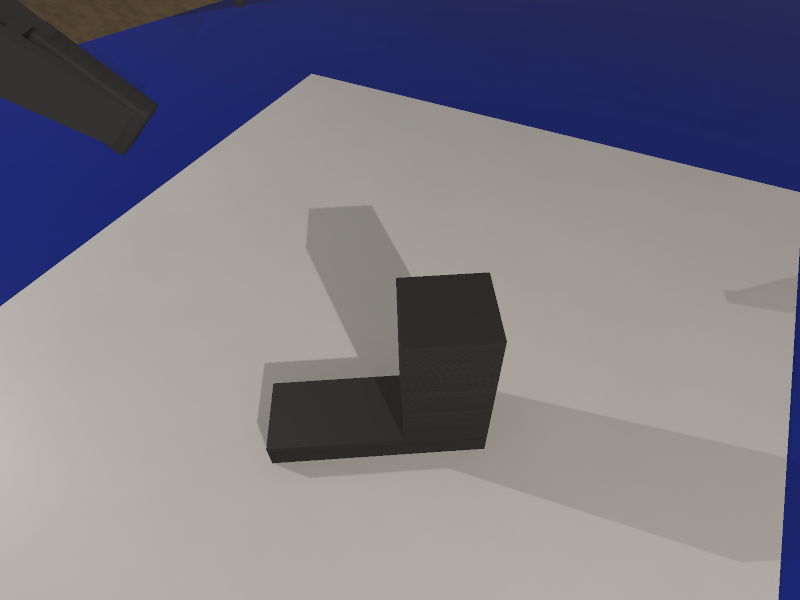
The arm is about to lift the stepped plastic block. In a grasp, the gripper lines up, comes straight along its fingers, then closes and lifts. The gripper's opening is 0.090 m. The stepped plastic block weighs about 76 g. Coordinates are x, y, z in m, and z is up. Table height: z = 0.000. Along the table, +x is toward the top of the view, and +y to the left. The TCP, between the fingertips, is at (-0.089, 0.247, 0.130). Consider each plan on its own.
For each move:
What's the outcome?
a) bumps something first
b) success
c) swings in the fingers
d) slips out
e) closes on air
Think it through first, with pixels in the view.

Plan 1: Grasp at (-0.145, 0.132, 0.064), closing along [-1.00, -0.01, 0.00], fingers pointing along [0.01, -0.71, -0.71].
Open fingertips: (550, 229) and (615, 448)
Their height above the table: 0.064 m
Way in: clear.
Between the pads: nothing. They close 0.007 m to the side of it.
Answer: e

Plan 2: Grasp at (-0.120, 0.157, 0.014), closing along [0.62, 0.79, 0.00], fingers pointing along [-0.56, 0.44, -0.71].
Open fingertips: (395, 302) and (574, 406)
Their height above the table: 0.014 m
Way in: clear.
Between the pads: nothing. They close 0.005 m short of it.
Answer: e

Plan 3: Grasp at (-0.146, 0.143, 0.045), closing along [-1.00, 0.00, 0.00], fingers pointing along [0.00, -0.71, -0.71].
Open fingertips: (559, 480) and (516, 266)
Their height above the table: 0.045 m
Way in: clear.
The fingers overlap it by 0.042 m from their tips.
Width at the pads: 0.029 m
Once gripped, the pads press on it head-on.
Weight: about 76 g
Center of mass: (418, 381)
The pads can hold that.
Answer: b

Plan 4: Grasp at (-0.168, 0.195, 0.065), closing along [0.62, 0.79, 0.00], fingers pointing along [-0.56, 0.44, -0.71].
Open fingertips: (276, 310) and (513, 468)
Their height above the table: 0.065 m
Way in: clear.
The fingers overlap it by 0.014 m from their tips.
They meet a corner or a slope.
That's too steep for friction to hold.
Answer: d

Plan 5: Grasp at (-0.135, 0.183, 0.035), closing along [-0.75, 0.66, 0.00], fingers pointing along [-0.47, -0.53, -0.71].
Open fingertips: (333, 432) and (488, 284)
Their height above the table: 0.035 m
Way in: clear.
The fingers overlap it by 0.019 m from their tips.
They meet a corner or a slope.
That's too steep for friction to hold.
Answer: d

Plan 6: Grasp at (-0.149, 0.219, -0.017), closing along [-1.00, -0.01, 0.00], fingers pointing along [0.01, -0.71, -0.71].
Open fingertips: (341, 363) and (327, 559)
Their height above the table: -0.017 m
Way in: a finger hits the table at (244, 548).
Answer: a
